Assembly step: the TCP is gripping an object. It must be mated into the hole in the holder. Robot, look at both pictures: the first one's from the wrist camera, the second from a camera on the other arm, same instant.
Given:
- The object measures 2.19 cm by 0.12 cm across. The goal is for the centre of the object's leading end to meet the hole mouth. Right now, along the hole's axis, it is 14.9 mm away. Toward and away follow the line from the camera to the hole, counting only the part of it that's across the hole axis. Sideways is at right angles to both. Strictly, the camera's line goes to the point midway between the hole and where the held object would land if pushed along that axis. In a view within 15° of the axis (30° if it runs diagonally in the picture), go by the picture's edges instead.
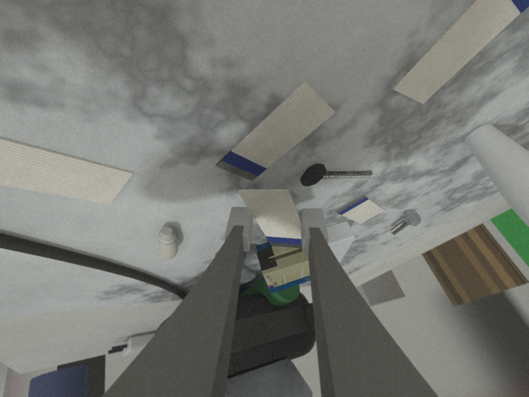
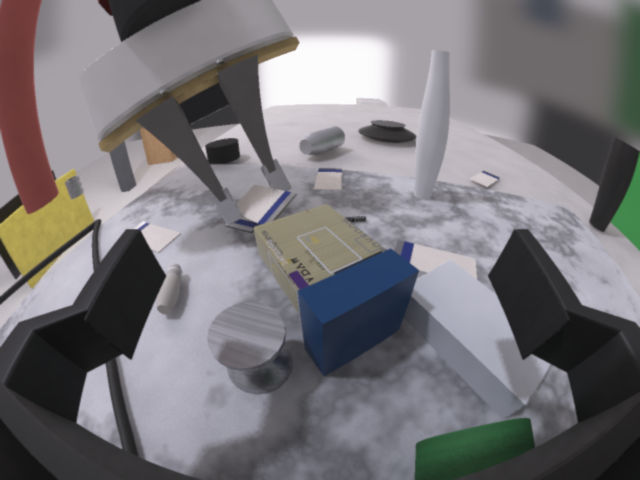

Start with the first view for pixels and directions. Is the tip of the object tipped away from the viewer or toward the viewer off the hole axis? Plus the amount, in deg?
Toward, 9°
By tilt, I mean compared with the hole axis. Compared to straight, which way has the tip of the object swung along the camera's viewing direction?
Toward the camera
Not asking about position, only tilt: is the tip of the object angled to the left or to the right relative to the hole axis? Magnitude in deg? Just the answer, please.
Right, 12°
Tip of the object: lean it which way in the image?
Left
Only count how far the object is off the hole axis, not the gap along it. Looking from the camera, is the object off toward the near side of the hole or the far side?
Near side
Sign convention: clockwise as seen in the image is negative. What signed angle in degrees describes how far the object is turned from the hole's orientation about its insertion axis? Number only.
-29
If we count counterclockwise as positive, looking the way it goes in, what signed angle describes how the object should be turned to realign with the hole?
29°
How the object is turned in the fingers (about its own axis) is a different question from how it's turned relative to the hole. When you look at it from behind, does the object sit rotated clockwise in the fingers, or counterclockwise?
clockwise
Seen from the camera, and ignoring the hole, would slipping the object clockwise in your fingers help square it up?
No
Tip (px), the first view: (290, 246)
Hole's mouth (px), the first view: (288, 253)
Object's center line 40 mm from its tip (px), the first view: (267, 201)
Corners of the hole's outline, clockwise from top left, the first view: (268, 258), (306, 246), (307, 249), (269, 261)
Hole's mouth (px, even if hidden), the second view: (293, 228)
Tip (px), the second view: (282, 210)
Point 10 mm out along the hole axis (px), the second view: (284, 218)
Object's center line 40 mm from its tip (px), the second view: (248, 199)
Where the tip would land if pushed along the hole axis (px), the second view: (296, 224)
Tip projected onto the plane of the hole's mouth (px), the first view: (291, 255)
